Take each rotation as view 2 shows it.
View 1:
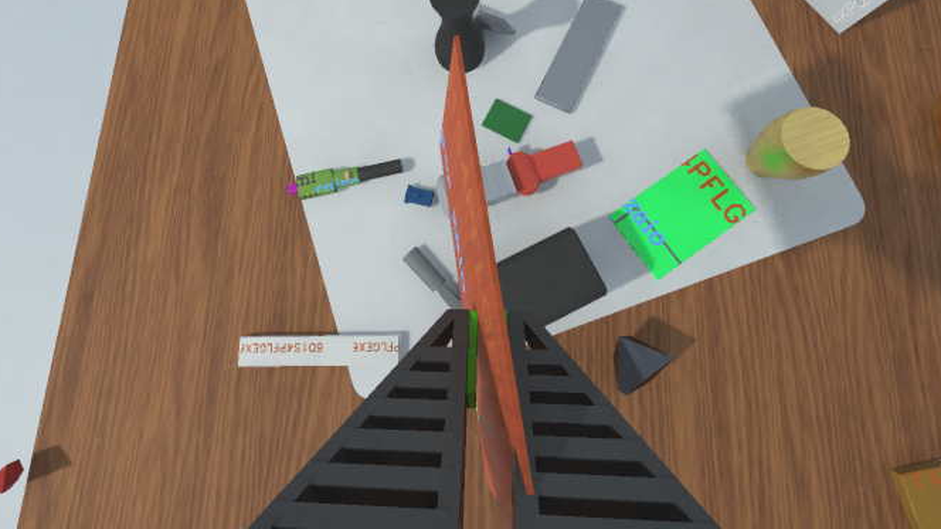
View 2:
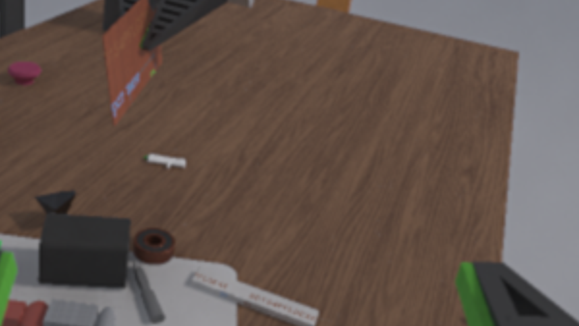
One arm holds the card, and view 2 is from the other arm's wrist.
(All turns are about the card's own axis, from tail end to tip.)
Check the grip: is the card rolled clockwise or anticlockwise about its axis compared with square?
Anticlockwise
